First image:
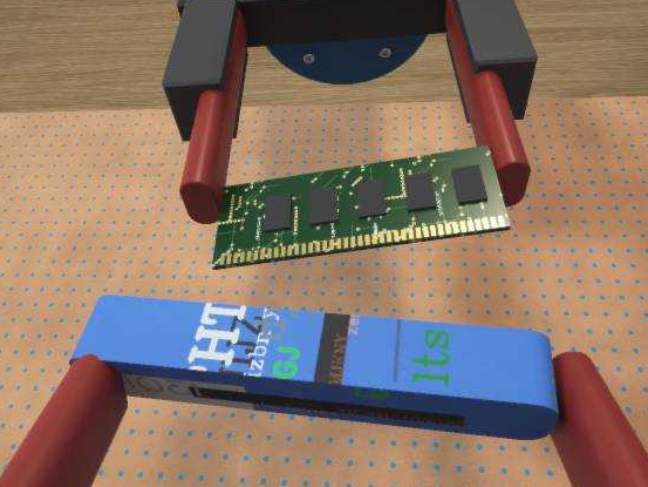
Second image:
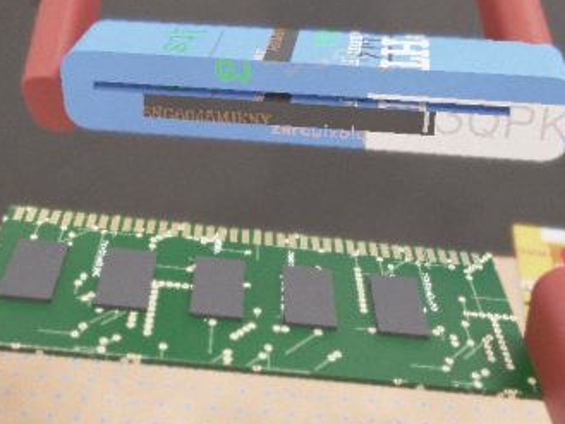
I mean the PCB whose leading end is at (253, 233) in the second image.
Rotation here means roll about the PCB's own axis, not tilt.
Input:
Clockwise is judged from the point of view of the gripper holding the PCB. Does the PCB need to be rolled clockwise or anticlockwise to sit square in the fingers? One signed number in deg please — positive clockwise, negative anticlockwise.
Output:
-8
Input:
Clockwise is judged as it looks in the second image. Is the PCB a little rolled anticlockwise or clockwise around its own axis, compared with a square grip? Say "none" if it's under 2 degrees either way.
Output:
Clockwise
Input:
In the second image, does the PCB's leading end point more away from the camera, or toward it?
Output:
Away
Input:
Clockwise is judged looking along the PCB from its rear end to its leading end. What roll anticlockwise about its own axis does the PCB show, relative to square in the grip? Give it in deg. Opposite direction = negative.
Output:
-8
